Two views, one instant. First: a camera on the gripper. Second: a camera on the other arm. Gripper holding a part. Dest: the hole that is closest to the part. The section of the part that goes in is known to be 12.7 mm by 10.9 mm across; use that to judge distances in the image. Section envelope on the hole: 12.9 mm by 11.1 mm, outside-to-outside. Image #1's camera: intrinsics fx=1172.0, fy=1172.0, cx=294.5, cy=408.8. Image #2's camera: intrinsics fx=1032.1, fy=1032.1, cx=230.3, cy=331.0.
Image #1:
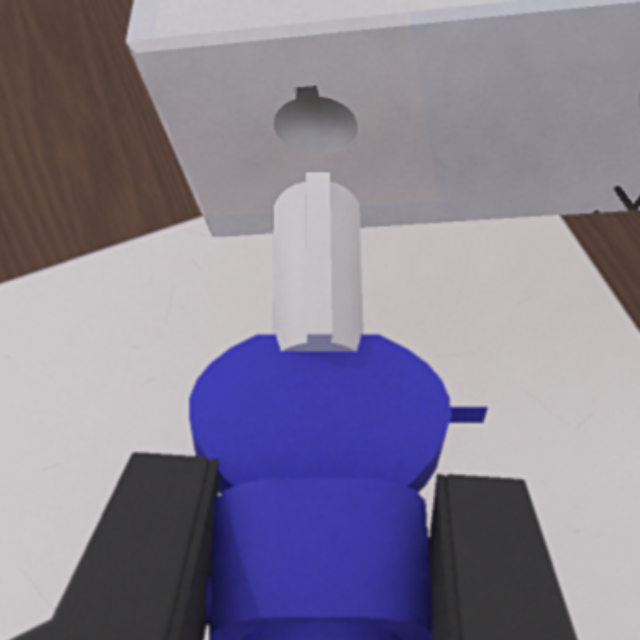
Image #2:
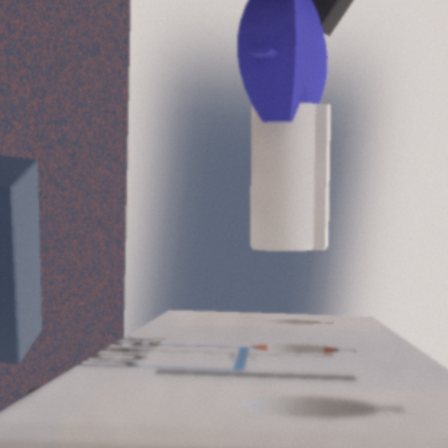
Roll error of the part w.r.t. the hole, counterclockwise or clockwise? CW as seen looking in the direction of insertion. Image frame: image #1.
clockwise

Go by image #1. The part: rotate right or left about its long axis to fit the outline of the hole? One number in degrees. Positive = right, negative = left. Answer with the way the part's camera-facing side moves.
-12.0

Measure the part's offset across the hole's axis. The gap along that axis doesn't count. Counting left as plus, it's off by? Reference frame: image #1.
-1.0 mm

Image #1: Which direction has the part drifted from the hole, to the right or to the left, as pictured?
It has drifted to the right.

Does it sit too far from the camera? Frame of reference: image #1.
Yes.

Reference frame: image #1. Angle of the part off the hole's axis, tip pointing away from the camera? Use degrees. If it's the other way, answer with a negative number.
-0.3

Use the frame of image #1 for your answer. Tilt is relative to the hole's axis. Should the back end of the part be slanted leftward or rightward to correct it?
It should be slanted leftward.

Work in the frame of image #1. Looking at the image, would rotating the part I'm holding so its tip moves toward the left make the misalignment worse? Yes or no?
Yes

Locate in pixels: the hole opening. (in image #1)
(315, 126)

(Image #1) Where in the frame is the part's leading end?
(316, 206)

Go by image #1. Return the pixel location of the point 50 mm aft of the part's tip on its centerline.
(320, 581)

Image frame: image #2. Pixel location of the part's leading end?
(283, 248)

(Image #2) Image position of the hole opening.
(289, 321)

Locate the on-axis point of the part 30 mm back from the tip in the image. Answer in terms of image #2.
(285, 62)

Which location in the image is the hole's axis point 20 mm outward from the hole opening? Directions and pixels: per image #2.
(293, 201)

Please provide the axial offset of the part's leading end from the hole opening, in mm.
12.1 mm

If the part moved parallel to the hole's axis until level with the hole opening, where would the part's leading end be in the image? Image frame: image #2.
(281, 321)

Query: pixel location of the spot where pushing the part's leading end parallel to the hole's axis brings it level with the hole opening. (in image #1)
(322, 133)
